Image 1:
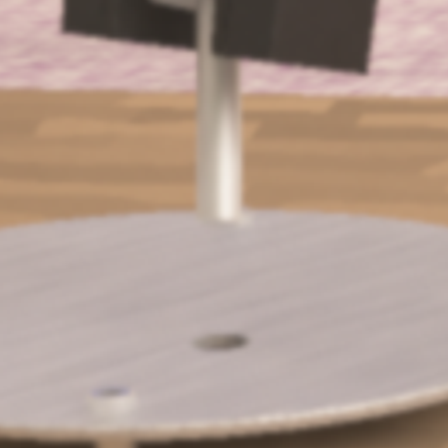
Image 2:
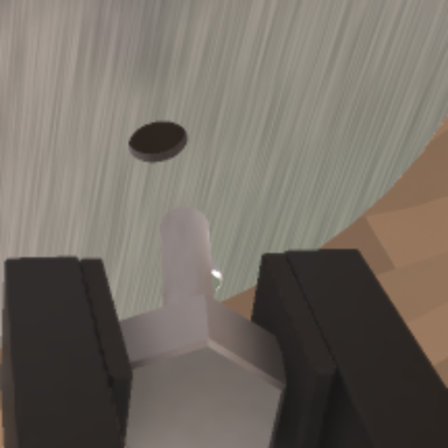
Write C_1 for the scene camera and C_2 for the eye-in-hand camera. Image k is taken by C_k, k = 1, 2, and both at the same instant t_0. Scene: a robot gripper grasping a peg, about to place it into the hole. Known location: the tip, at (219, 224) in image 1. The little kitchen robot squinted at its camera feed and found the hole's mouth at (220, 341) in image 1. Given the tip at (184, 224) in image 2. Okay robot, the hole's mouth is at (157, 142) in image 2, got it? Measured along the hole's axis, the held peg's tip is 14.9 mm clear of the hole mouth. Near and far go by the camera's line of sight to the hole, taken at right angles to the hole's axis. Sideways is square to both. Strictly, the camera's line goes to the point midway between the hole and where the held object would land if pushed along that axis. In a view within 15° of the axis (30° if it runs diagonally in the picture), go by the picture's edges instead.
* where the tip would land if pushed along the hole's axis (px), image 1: (227, 341)

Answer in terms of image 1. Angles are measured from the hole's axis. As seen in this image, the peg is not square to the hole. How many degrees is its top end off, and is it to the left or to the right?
4 degrees, to the right
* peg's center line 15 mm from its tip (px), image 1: (219, 100)
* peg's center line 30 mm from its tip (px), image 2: (193, 379)

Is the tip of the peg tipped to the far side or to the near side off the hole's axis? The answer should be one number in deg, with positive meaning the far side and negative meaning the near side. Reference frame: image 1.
-18
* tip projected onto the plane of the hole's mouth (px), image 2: (162, 138)
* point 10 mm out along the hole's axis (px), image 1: (215, 263)
